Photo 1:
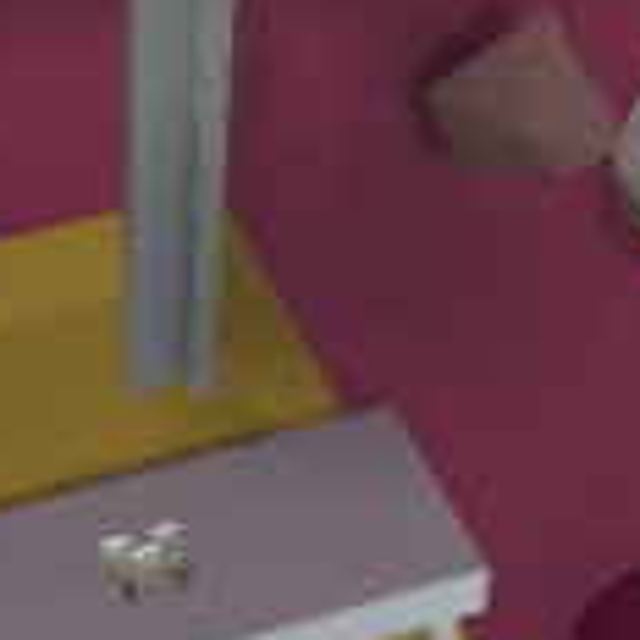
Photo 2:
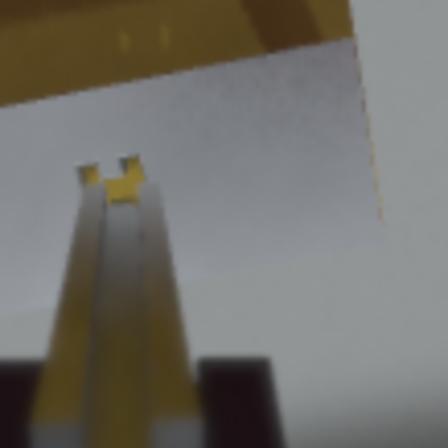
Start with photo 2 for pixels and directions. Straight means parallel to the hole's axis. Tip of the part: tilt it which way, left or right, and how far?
6° to the right

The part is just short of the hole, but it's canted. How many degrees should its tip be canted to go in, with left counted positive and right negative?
-6°

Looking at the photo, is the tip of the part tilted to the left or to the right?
To the left.

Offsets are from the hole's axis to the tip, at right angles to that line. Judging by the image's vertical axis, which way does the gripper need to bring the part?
Down

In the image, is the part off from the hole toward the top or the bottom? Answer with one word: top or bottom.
top

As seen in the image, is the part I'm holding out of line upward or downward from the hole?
upward

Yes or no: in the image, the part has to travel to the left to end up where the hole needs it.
Yes

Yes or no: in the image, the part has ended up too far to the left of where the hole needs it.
No

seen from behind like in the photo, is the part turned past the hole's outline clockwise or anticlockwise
clockwise

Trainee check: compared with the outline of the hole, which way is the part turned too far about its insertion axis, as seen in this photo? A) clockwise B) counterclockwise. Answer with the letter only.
A
